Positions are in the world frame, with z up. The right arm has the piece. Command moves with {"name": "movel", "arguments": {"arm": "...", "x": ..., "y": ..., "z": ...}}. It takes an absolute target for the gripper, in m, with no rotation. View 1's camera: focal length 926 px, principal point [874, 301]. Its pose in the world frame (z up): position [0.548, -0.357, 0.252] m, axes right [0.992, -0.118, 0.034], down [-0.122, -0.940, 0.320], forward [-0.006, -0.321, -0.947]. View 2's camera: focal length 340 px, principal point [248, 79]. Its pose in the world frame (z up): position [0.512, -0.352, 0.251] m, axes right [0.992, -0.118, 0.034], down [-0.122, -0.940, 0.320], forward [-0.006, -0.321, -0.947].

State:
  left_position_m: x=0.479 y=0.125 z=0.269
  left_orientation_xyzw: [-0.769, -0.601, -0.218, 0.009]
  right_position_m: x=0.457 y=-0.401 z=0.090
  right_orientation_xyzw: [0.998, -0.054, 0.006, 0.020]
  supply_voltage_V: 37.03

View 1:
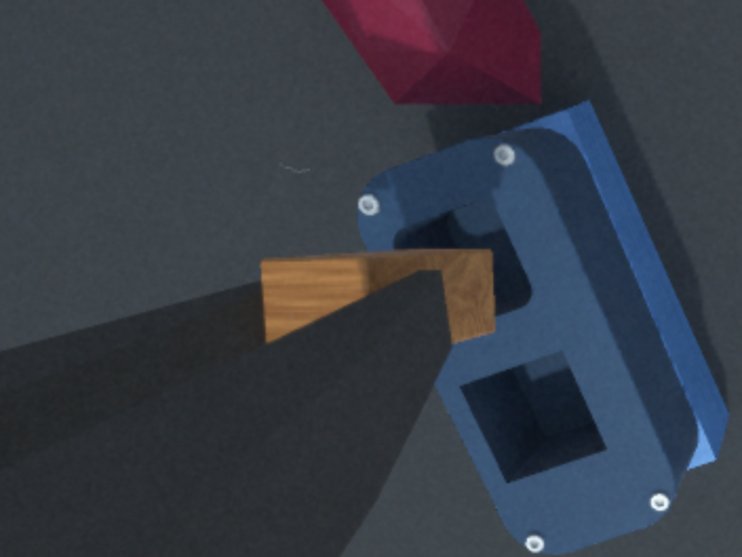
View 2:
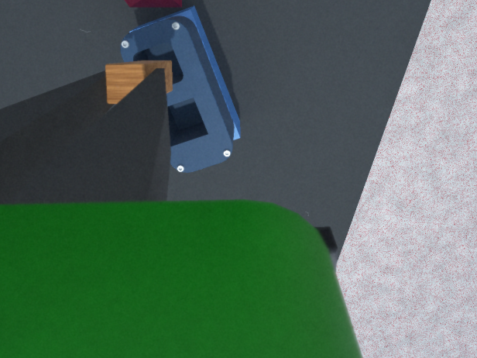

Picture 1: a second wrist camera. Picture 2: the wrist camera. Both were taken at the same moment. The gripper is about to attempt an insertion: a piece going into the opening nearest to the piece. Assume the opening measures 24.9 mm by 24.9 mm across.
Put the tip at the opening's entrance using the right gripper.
{"name": "movel", "arguments": {"arm": "right", "x": 0.456, "y": -0.398, "z": 0.081}}
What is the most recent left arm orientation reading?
[-0.769, -0.601, -0.218, 0.009]
